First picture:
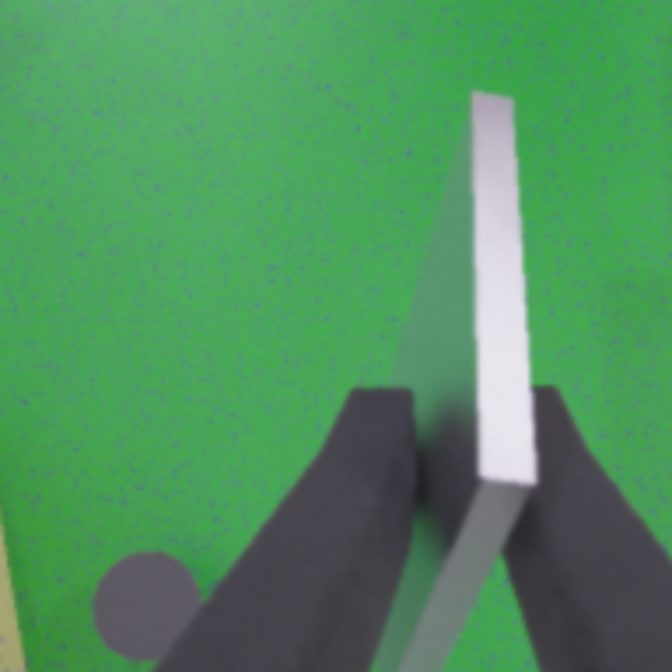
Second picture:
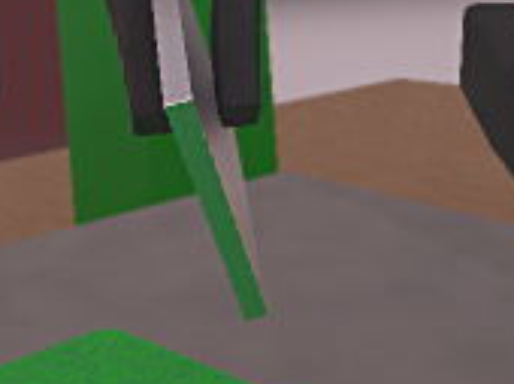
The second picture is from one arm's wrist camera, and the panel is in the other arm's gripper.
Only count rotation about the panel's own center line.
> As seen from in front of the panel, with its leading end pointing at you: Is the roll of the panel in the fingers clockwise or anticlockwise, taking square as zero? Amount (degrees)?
anticlockwise, 13 deg

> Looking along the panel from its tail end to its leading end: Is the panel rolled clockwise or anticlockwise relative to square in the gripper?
clockwise

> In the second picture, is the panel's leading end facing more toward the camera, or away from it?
toward

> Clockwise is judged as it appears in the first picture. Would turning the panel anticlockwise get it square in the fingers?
yes
